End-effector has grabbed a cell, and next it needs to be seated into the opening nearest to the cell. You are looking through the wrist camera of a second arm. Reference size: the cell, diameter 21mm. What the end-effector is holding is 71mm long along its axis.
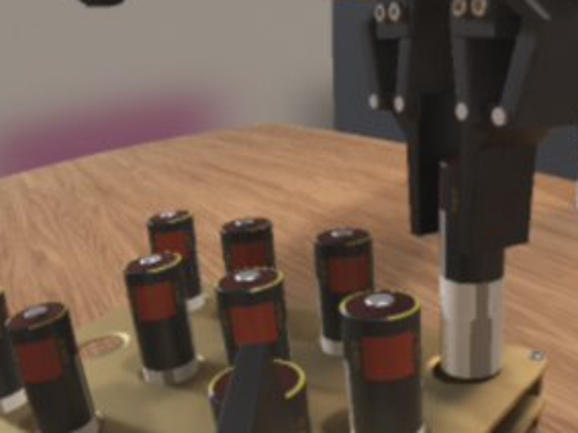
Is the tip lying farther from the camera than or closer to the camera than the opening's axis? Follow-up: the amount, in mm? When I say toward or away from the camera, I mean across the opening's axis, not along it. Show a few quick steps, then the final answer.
Tip at [471, 364], opening at [463, 367]
Gap along the axis ≈ 0.2 mm
Pushed straight in, it lands at [471, 365]
Its miss has a component of 2.8 px farther from the camera
Scale that way ≈ 1.33 px/mm
Offset = 2.8 / 1.33 = 2.1 mm
Answer: Farther, 2.1 mm
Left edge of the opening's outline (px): [431, 367]
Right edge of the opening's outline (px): [495, 368]
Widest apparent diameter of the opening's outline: 64 px
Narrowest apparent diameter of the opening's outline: 29 px
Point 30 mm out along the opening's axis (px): [463, 285]
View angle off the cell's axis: 63°
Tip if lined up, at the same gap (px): [463, 367]
